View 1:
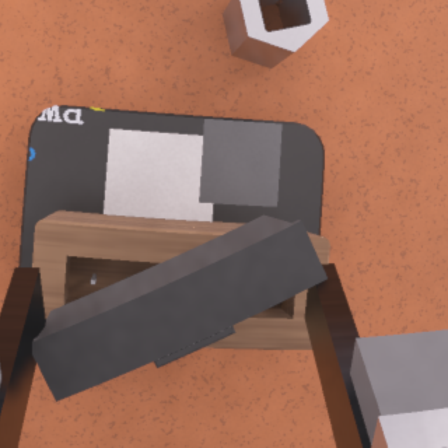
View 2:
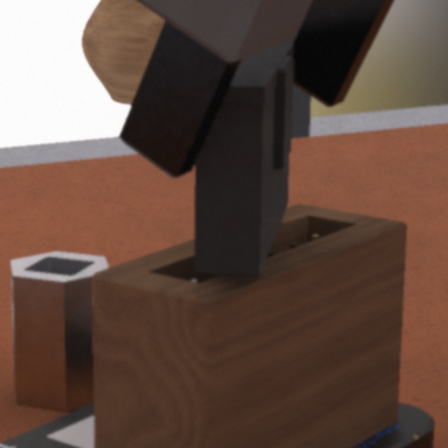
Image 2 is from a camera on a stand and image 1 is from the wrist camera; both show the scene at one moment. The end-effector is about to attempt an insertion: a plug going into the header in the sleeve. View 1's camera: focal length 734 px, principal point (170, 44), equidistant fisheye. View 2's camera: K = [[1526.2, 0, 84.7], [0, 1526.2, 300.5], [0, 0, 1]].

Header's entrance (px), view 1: (181, 289)
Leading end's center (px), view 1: (168, 286)
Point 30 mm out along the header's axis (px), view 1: (199, 325)
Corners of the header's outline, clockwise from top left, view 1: (66, 255), (297, 269), (293, 318), (63, 306)
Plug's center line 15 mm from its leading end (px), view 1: (174, 302)
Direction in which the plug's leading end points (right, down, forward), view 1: [-0.06, 0.17, 0.98]
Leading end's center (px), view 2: (244, 237)
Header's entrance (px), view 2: (258, 246)
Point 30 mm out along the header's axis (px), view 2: (262, 34)
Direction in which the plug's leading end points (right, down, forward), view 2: [0.02, 0.95, 0.30]
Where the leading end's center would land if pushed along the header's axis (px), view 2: (244, 249)
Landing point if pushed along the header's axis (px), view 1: (167, 285)

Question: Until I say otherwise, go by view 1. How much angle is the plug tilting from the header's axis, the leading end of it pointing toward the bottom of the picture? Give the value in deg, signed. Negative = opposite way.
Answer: 0

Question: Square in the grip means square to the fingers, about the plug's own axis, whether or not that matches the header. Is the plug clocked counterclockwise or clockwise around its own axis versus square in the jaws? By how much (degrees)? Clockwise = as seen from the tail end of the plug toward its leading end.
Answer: Counterclockwise, 24 degrees

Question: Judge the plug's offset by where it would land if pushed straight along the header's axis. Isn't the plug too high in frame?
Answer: Yes

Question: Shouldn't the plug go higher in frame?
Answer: No

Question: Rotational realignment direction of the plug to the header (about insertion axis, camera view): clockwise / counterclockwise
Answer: clockwise

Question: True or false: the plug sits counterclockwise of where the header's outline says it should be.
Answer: True.

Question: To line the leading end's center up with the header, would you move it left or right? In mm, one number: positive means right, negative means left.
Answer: 2.3

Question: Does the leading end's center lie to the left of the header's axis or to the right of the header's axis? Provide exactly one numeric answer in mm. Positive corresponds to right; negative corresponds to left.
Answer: -2.3

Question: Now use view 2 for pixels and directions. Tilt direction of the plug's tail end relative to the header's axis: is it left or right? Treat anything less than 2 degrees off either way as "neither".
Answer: neither

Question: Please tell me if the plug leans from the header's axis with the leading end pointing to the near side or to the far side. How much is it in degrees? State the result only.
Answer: 0 degrees
